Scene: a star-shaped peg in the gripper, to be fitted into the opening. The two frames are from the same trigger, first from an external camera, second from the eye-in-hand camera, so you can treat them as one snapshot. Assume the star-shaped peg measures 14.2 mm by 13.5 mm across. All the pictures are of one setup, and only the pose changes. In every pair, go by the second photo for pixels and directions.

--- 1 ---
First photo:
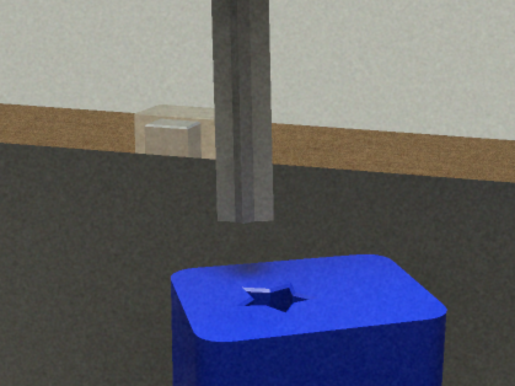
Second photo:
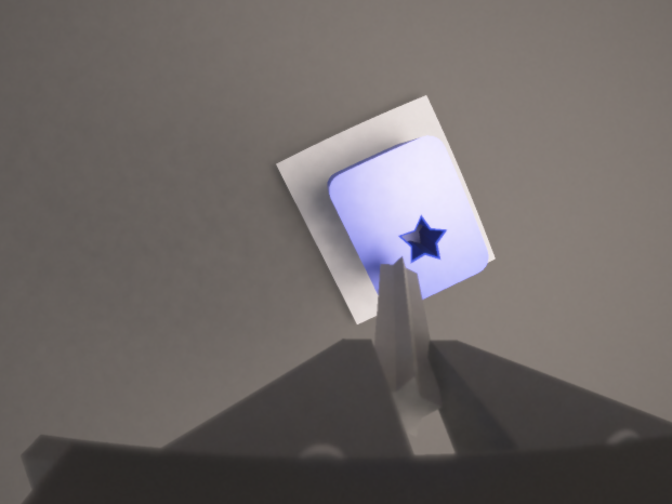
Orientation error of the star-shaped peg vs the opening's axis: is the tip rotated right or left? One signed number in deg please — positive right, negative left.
8

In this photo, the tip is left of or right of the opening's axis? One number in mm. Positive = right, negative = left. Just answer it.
-13.1

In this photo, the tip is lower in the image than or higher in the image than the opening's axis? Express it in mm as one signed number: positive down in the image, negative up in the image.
10.1

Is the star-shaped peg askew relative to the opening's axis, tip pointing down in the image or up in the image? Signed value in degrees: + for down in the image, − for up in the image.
-3

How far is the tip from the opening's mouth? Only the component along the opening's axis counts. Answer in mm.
15.4 mm

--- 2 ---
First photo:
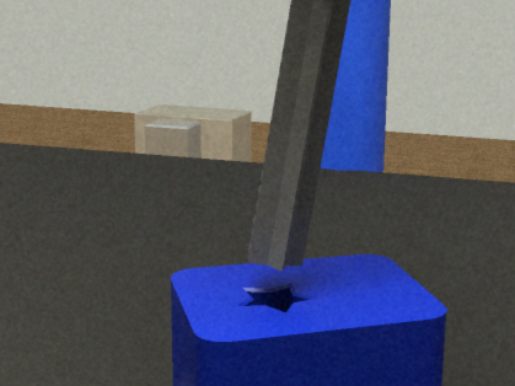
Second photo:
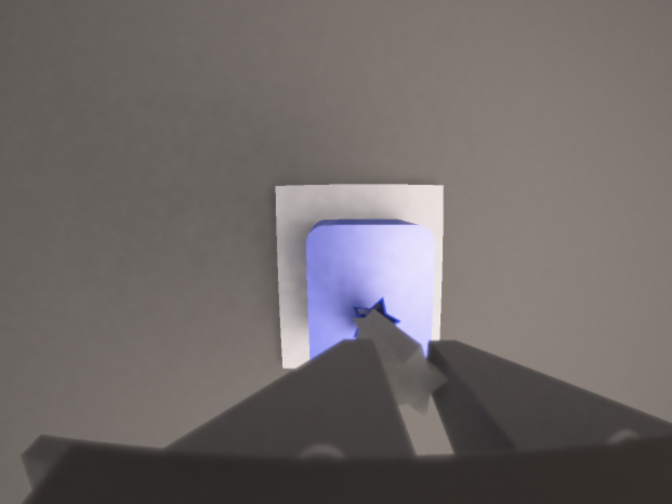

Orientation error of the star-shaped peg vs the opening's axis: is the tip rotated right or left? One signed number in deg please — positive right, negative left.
-3

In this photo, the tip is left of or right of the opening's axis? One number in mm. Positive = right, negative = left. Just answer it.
-2.8

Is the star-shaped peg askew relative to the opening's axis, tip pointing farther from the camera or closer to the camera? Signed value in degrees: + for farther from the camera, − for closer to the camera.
9

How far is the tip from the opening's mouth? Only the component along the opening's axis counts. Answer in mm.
8.3 mm
